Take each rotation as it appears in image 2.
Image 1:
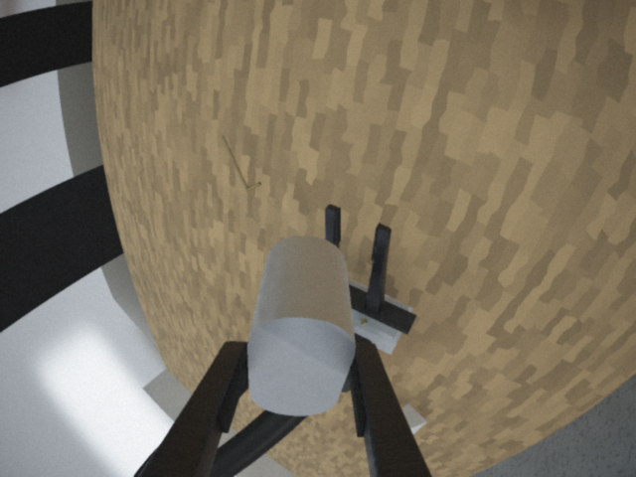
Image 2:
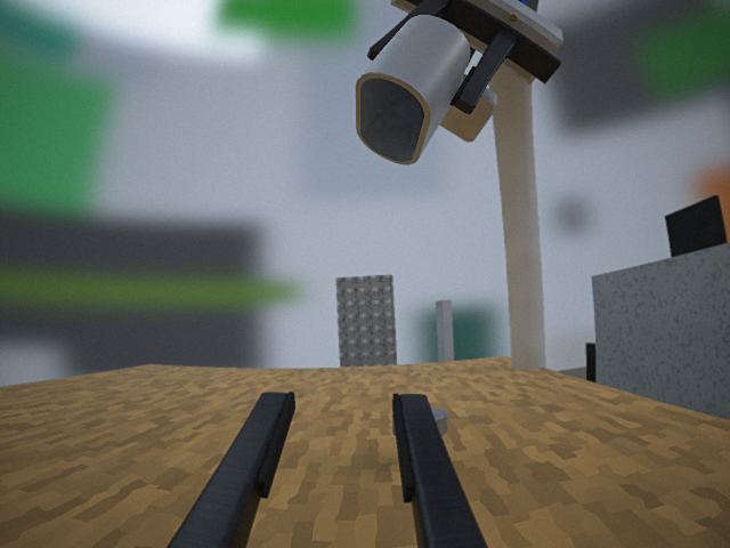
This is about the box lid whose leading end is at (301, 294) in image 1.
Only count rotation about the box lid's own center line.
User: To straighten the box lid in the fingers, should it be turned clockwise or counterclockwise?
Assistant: clockwise
